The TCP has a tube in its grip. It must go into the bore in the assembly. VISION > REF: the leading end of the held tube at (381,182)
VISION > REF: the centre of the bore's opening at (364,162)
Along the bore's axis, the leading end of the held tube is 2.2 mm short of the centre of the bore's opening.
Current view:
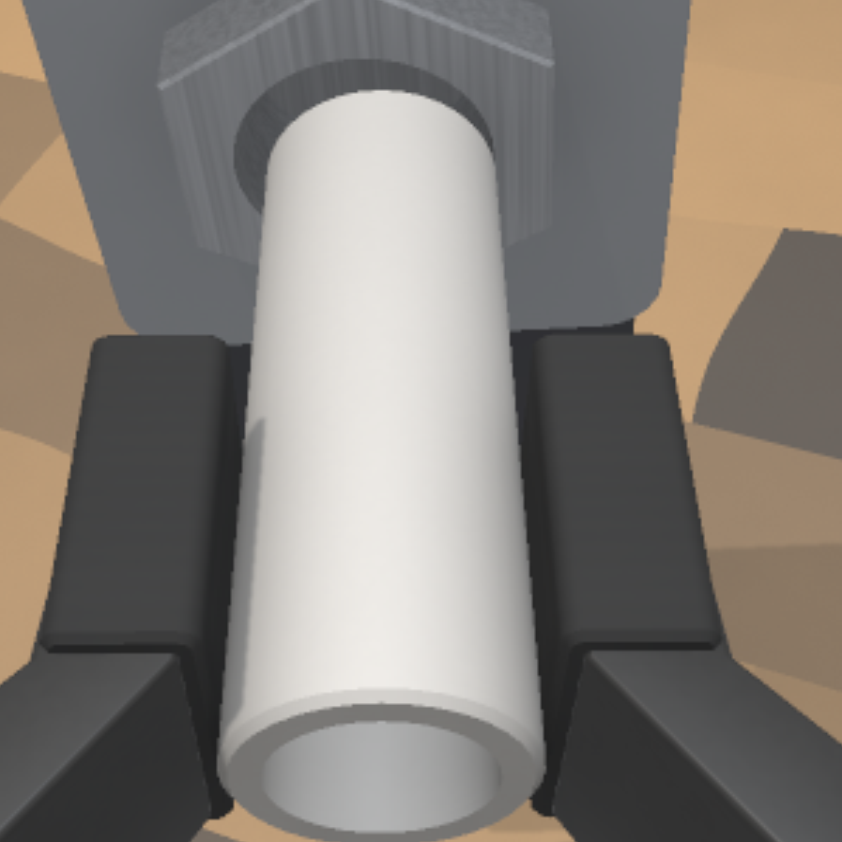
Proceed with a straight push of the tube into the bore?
Not yet. Tilt the tube's back end 2° farther from the camera, pivoting on its leading end. Shift the tube 0.16 cm left. Then guide it straight in.
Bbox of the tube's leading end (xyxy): [267, 91, 495, 263]
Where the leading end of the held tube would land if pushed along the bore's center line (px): (381,165)
